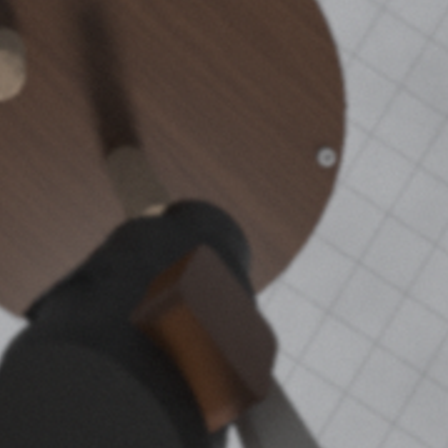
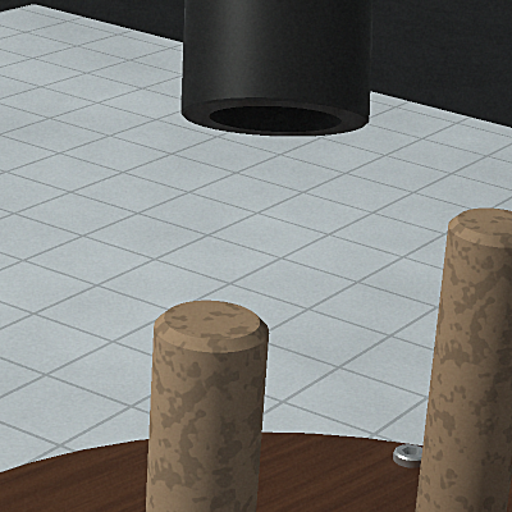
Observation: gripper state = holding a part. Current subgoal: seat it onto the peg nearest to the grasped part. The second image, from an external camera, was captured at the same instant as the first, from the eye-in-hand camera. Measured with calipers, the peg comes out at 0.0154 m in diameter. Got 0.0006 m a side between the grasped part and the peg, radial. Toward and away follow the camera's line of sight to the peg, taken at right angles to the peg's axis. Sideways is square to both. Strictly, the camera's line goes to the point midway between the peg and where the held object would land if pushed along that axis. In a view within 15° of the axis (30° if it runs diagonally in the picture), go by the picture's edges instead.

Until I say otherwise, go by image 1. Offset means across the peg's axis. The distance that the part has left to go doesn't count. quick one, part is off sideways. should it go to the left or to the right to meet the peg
to the left
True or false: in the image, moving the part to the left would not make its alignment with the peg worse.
True
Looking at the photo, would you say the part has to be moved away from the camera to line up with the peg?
Yes
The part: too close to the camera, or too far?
Too close
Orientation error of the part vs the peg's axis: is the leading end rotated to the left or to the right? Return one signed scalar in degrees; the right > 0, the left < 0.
25
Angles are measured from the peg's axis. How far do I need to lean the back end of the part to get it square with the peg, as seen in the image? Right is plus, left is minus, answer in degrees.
25°
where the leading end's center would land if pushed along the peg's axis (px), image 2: [260, 331]
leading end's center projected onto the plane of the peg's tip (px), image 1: [170, 205]
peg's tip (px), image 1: [160, 228]
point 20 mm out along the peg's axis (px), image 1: [177, 260]
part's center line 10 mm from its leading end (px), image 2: [278, 40]
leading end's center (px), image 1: [199, 249]
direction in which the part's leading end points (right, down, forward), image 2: [-0.03, 1.00, -0.07]
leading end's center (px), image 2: [275, 119]
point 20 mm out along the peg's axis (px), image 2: [220, 177]
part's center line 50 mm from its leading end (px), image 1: [128, 374]
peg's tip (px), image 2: [212, 319]
